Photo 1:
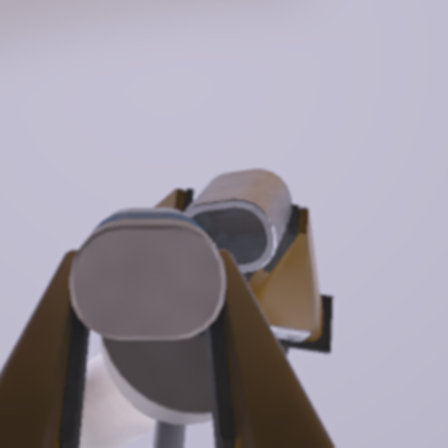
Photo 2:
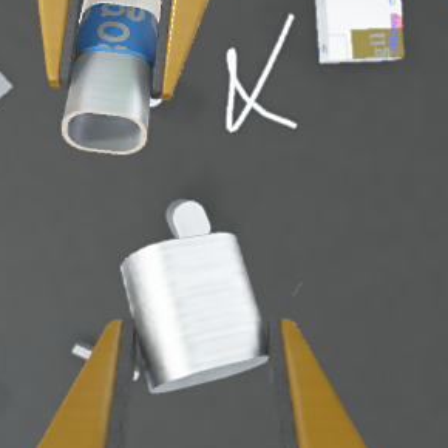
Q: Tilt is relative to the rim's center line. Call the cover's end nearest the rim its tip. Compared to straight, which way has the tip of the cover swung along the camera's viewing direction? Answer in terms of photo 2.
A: Toward the camera

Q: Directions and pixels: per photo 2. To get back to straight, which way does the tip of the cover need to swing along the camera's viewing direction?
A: Away from the camera

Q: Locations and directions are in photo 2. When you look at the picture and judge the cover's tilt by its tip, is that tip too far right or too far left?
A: The tip is too far left.

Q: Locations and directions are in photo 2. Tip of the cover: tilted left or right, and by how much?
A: Left by 18.6°

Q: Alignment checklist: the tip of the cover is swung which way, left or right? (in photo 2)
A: left

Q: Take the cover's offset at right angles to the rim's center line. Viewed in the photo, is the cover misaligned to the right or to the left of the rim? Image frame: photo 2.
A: Right

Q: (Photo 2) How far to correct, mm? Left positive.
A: 17.5 mm
